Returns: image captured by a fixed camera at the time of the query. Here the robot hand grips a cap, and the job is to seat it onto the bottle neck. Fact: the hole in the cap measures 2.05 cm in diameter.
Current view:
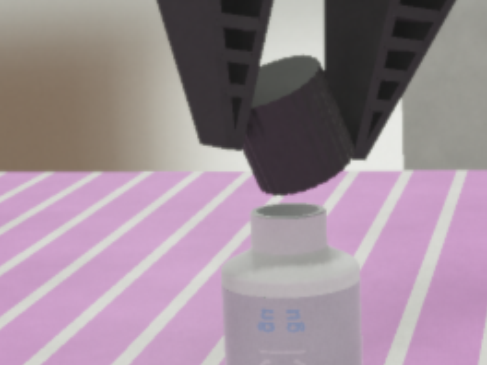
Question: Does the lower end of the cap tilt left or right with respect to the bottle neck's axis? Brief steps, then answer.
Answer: Lower end at (306, 167)
20 mm back along its center line: (276, 96)
If it were straight, that would be at (303, 85)
The difference has a component of 27.6 px left
At about 4.19 px/mm, that's 27.6 / 4.19 = 6.6 mm
Its top leans asin(6.6 / 20) = 19° that way, so its lower end points right
=> right
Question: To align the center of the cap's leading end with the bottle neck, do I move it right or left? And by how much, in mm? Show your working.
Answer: Lower end at (306, 167), bottle neck at (287, 209)
Gap along the axis ≈ 11.6 mm
Pushed straight on, it lands at (308, 214)
Its miss has a component of 20.4 px right
Scale that way ≈ 4.05 px/mm
Offset = 20.4 / 4.05 = 5.0 mm
=> left, 5.0 mm
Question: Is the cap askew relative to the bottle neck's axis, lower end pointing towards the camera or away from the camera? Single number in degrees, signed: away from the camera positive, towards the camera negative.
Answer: 16
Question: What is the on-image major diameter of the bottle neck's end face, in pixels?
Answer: 76 px
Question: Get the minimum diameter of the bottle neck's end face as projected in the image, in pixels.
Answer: 16 px
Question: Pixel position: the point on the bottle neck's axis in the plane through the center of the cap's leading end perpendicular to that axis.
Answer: (286, 163)
